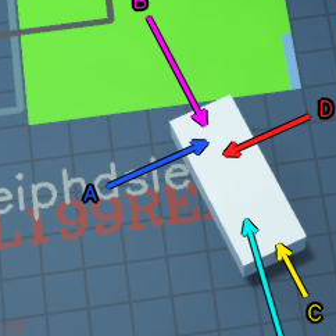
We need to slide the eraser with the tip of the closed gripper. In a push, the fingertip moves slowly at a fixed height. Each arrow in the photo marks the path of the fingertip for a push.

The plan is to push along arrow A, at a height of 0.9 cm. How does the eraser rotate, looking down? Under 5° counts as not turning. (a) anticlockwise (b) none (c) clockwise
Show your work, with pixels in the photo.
The push goes from (108, 186) to (205, 143).
In the photo, it goes mostly right.
The center of mass is at (236, 184).
The push's line passes above the center of mass.
Pushing right, above the center of mass, turns it clockwise.
Answer: c
